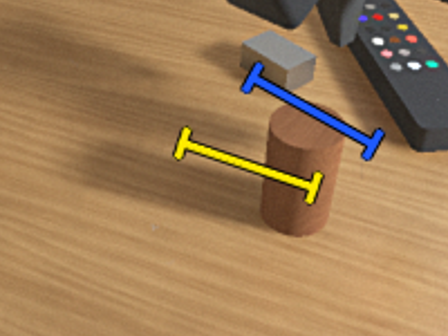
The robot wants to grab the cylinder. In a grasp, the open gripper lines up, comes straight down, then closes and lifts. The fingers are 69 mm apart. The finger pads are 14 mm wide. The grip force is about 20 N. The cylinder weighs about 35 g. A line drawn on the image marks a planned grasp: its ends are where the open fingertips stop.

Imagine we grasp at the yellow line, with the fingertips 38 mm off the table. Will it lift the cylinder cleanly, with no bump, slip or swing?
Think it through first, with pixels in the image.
Open fingertips: (182, 143) and (313, 187)
Way in: a finger hits the cylinder at (327, 147).
Answer: No.
